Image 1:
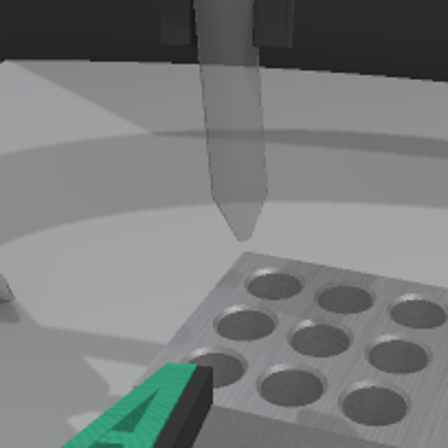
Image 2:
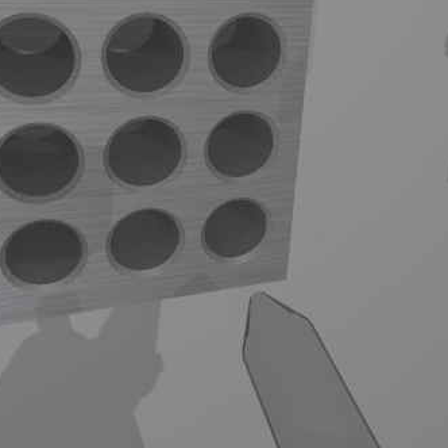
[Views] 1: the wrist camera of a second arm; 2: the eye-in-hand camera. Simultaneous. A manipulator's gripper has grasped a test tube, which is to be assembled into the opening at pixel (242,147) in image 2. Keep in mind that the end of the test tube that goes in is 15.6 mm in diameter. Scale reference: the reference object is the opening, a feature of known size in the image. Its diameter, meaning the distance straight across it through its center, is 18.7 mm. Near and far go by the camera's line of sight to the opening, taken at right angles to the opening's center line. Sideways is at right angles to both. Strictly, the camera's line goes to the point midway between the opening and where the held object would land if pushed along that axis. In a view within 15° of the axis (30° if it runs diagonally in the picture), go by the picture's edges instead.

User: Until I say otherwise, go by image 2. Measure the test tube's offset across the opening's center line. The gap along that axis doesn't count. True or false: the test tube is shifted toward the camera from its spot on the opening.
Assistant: False
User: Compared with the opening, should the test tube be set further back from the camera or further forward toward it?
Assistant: Further forward
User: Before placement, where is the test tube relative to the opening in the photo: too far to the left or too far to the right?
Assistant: It's too far to the left.
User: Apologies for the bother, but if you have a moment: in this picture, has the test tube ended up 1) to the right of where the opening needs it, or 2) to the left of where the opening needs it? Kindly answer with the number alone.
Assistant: 2
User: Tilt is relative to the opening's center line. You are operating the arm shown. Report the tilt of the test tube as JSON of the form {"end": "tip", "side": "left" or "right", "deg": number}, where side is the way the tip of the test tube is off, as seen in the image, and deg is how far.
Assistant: {"end": "tip", "side": "right", "deg": 3}
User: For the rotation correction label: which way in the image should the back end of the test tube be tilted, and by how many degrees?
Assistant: Right, 3°
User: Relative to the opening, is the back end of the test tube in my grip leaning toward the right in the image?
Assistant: No
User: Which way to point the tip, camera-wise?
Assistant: Away from the camera.
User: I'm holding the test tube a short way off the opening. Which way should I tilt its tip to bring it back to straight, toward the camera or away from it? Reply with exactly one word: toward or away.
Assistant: away
